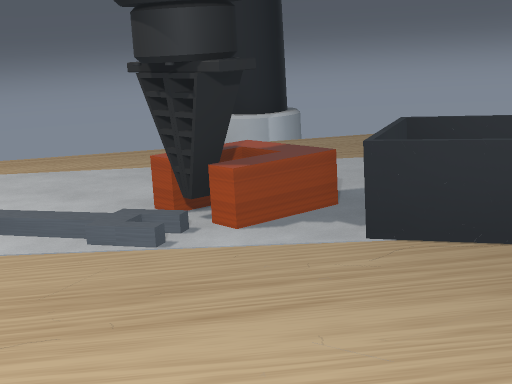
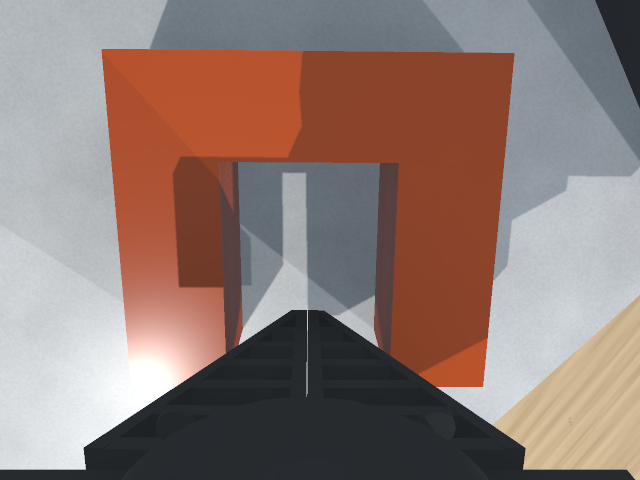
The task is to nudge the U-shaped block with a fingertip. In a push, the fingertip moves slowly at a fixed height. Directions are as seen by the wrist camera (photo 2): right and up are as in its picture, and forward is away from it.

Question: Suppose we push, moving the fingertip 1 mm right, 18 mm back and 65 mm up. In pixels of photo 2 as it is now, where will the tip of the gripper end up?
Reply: (310, 73)

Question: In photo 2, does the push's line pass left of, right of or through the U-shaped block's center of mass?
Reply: Through it

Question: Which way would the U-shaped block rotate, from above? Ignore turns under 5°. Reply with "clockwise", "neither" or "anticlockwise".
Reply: neither
